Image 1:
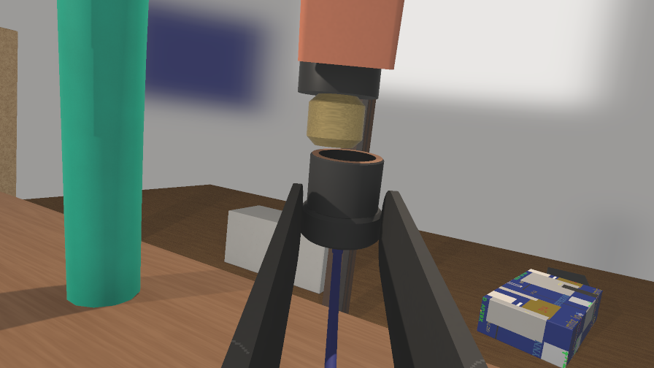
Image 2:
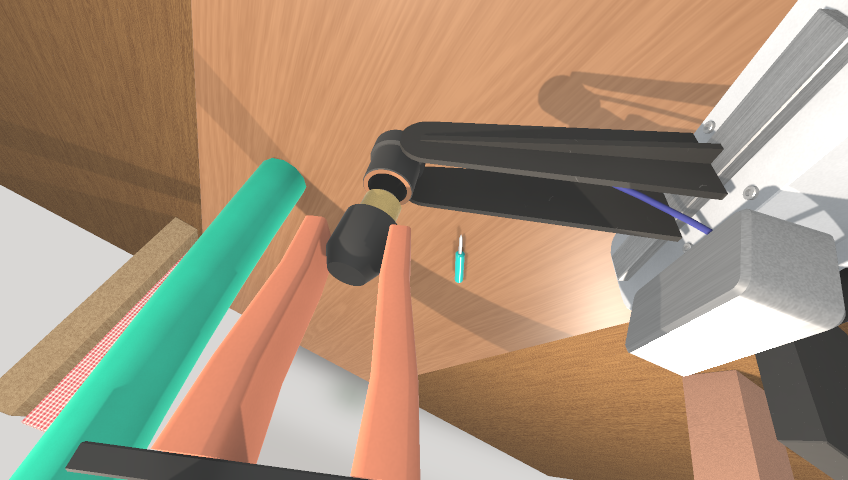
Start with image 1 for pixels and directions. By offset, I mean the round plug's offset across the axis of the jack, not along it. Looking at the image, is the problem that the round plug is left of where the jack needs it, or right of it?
It's left of it.

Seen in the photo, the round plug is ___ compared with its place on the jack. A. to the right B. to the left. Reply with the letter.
B

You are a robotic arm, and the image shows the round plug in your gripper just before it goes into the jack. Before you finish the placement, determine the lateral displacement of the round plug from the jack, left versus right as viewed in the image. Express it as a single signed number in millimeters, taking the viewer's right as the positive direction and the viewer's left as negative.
-4.1 mm

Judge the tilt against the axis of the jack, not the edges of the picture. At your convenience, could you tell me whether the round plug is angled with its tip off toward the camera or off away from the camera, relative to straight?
Toward

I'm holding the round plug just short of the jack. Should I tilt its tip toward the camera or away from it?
Away from the camera.
